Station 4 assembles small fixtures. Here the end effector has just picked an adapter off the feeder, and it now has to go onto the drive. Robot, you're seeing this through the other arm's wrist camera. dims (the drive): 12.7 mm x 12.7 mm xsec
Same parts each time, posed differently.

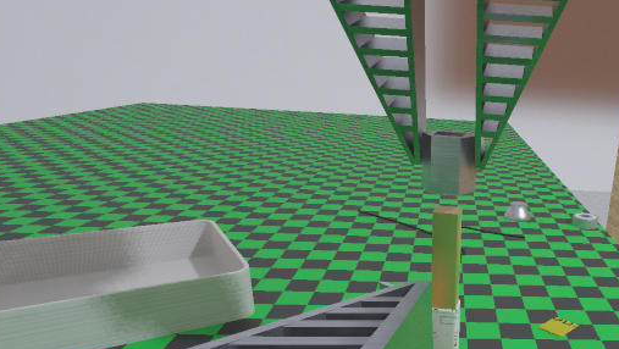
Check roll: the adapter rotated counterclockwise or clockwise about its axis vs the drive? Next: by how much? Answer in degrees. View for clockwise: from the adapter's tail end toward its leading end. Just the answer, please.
0 deg
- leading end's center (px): (448, 189)

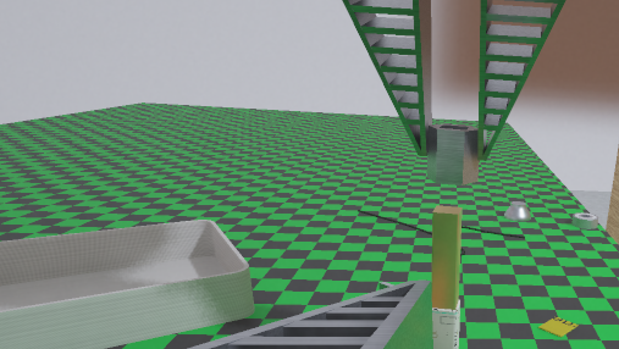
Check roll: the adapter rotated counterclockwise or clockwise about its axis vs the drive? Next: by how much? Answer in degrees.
0 deg
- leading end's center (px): (452, 179)

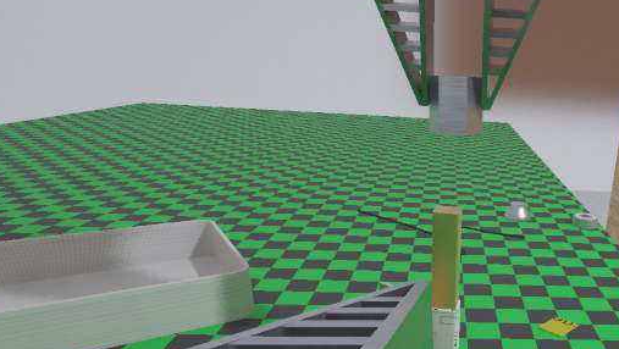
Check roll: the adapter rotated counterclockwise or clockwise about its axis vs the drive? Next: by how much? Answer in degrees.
0 deg
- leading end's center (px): (455, 133)

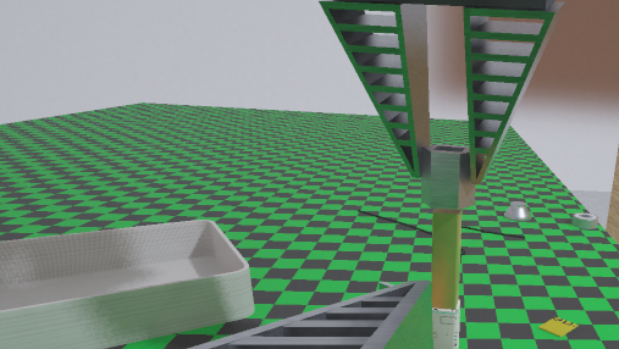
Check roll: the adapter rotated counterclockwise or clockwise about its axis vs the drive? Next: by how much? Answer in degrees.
0 deg
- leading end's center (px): (447, 203)

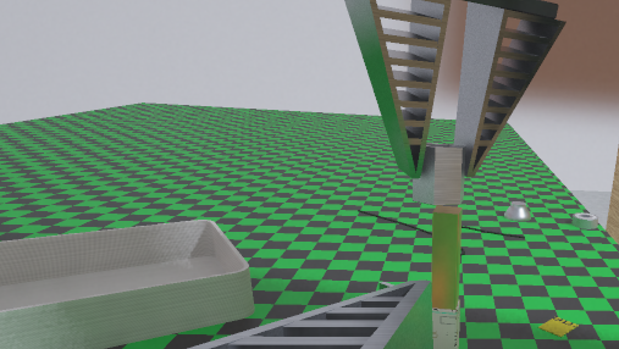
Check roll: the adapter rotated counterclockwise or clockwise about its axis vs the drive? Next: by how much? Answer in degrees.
counterclockwise, 30 deg
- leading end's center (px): (438, 200)

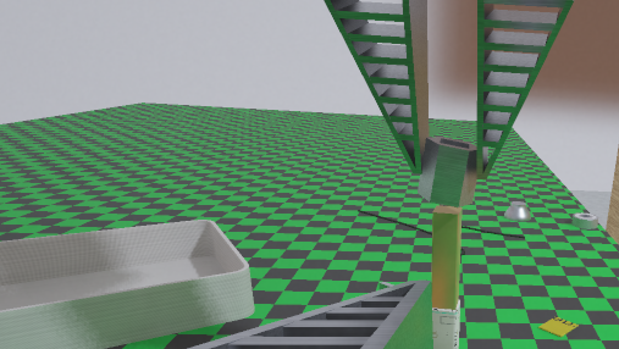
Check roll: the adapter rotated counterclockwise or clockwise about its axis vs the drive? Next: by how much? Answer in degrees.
counterclockwise, 7 deg
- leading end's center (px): (444, 198)

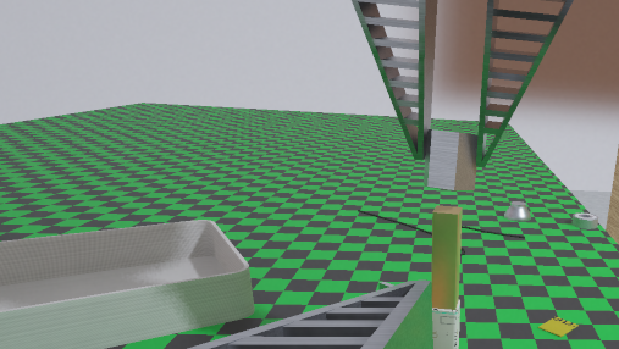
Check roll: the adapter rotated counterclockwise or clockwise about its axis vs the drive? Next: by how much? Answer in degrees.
clockwise, 10 deg
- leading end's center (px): (448, 187)
